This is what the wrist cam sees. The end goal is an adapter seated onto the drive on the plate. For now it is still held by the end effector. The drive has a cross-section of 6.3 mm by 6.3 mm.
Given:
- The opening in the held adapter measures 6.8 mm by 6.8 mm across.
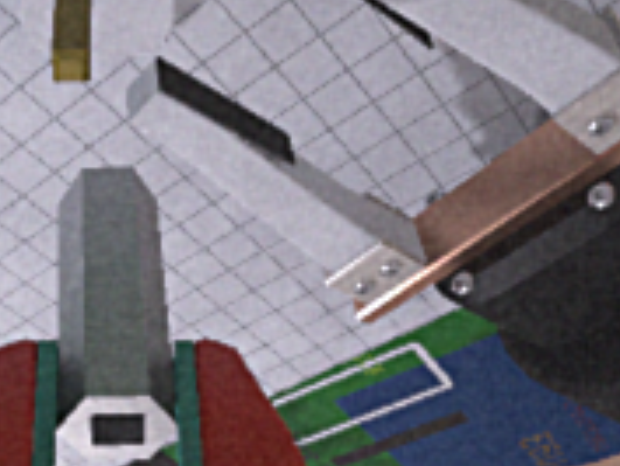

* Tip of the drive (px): [70, 70]
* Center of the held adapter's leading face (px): [107, 200]
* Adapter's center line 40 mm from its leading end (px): [117, 412]
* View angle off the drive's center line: 35°
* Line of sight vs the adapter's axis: 40°
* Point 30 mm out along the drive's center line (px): [66, 196]
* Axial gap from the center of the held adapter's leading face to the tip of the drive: 25.3 mm
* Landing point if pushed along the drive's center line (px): [107, 96]
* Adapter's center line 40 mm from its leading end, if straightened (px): [108, 419]

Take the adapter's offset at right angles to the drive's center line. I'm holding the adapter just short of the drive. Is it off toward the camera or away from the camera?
It's off away from the camera.

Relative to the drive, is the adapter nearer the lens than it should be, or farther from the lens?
Farther

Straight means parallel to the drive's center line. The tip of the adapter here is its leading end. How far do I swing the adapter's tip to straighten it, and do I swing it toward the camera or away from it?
2°, toward the camera

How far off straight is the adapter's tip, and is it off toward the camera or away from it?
2°, away from the camera
